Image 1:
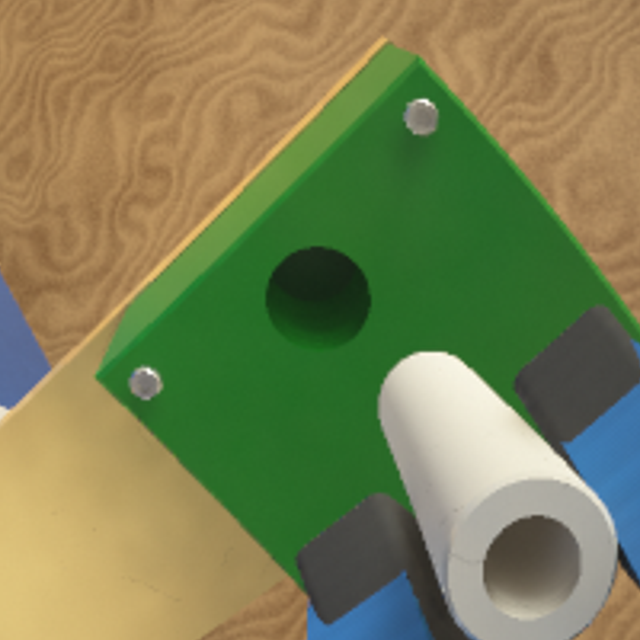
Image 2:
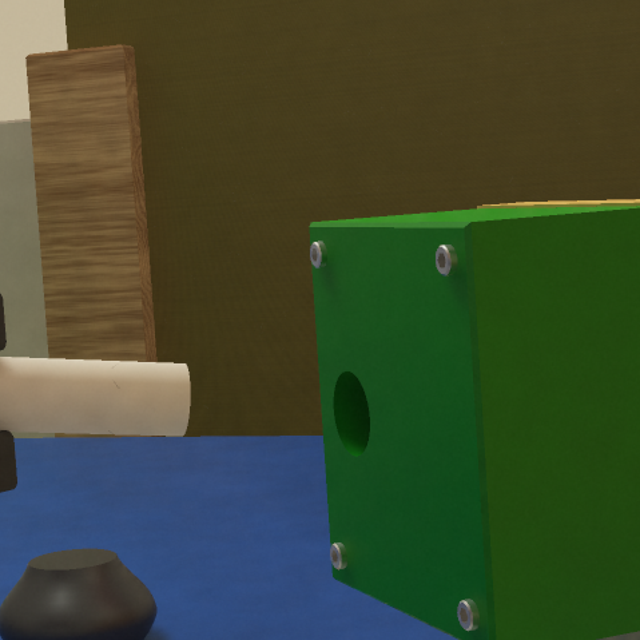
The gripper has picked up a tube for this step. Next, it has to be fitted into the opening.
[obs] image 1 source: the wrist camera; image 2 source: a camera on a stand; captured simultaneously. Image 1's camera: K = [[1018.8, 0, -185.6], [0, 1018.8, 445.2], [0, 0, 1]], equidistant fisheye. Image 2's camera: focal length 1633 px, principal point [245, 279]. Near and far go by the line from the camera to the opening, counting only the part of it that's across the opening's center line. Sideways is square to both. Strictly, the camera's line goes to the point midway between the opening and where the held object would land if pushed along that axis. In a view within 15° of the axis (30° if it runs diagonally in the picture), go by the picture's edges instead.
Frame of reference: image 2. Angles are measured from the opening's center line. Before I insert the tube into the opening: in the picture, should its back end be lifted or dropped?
Dropped
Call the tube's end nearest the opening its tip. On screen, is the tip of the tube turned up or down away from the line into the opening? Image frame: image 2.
down
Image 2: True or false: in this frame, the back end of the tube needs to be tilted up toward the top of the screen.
False
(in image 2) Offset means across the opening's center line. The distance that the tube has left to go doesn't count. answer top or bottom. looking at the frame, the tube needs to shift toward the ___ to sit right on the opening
bottom
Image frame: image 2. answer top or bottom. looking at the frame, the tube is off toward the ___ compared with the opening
top
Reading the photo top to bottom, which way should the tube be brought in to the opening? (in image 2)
Toward the bottom
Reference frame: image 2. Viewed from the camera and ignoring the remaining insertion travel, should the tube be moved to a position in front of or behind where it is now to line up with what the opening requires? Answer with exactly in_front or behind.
behind
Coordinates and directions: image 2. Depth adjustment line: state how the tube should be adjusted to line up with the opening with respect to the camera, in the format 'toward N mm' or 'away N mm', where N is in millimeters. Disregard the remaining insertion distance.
away 9.8 mm
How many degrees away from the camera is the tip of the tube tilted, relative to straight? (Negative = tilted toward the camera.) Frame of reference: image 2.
-7°
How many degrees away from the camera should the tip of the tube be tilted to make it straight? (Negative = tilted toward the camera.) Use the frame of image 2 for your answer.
7°
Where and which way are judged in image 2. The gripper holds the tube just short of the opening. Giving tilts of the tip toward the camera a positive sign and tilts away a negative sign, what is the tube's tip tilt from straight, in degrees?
+7°
